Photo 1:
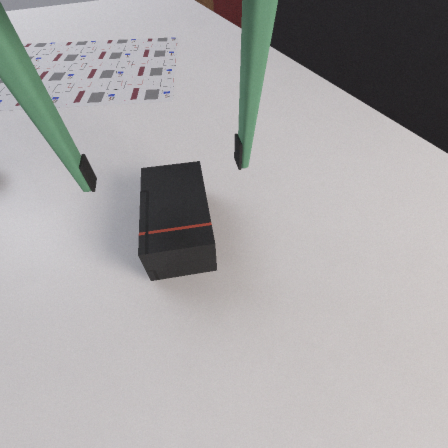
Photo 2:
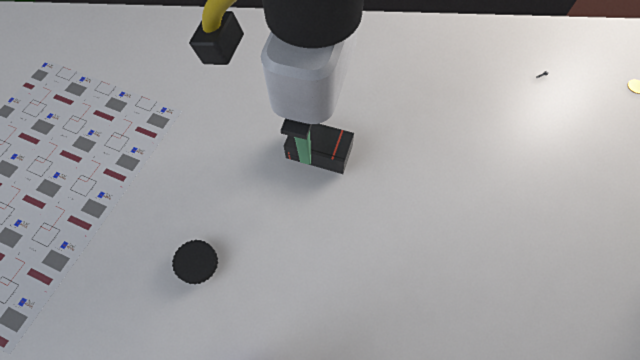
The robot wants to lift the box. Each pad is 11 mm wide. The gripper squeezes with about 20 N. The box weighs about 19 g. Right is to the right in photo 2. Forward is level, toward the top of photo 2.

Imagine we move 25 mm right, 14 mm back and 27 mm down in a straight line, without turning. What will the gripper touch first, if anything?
Nothing
